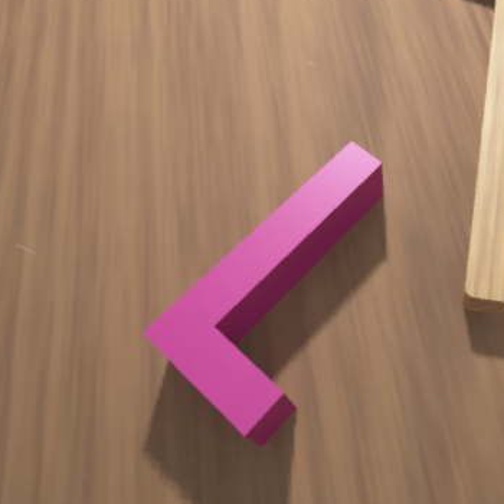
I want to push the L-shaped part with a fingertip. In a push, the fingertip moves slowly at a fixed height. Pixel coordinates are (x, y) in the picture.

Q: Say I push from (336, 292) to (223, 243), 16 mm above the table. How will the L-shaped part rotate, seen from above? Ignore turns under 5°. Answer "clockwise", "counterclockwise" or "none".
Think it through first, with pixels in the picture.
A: In the picture, it goes mostly left.
The center of mass is at (270, 284).
The push's line passes above the center of mass.
Pushing left, above the center of mass, turns it counterclockwise.
Answer: counterclockwise
